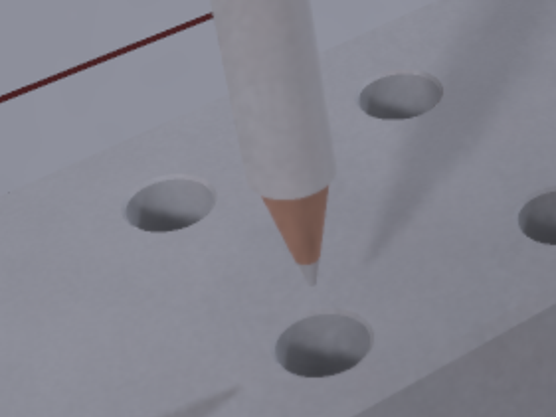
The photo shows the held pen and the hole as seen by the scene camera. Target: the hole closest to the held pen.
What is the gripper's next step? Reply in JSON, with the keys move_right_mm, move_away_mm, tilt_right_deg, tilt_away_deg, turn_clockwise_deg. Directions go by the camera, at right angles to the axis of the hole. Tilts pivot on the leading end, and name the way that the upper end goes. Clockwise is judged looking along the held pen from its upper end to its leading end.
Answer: {"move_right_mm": 0.0, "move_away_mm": -0.1, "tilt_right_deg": 0, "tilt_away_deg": 0, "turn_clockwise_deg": 0}
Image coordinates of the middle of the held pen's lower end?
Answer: (312, 283)
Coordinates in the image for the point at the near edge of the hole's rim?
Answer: (327, 373)
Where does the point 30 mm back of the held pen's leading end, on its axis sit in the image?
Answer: (270, 53)
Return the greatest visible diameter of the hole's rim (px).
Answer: 96 px
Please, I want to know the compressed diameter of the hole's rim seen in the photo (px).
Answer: 62 px
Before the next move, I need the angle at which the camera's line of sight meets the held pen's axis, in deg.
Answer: 51°
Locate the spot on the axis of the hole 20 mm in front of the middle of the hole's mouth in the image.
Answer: (297, 201)
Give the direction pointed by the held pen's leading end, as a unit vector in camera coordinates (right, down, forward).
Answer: [0.03, 0.76, 0.65]
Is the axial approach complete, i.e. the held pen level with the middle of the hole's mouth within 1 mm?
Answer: No
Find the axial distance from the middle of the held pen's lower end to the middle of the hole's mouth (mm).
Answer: 8.6 mm
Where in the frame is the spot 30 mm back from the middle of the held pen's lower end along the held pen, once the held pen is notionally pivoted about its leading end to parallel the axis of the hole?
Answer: (270, 53)
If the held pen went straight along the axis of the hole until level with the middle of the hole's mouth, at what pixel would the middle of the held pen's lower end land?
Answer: (322, 341)
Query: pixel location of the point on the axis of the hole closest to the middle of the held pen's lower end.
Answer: (311, 283)
